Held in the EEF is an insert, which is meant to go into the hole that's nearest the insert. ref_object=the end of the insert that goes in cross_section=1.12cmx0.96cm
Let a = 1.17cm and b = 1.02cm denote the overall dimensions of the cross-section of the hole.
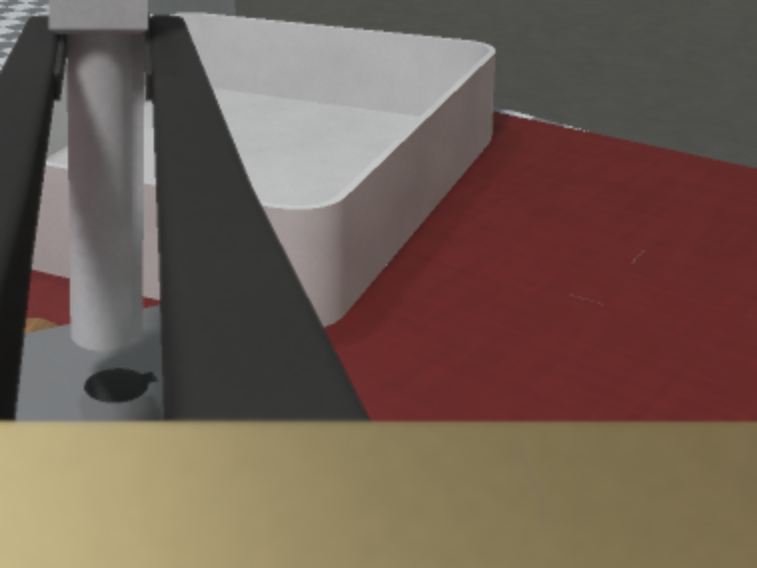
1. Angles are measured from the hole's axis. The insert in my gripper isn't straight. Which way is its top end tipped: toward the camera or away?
Toward the camera.
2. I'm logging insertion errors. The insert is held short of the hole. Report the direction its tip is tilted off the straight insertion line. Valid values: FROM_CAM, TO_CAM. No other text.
FROM_CAM
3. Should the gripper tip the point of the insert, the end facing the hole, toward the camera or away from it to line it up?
Toward the camera
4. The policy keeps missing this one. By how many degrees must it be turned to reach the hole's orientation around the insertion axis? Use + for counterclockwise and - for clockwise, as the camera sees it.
21°
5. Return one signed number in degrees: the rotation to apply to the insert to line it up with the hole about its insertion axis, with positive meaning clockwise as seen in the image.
-21
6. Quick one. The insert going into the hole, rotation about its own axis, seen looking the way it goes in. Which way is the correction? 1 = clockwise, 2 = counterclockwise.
2
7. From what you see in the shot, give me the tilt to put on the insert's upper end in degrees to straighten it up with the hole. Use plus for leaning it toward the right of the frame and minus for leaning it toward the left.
-2°
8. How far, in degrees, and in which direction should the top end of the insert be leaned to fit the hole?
2° to the left
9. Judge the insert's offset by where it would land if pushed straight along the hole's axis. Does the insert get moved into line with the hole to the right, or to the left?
right
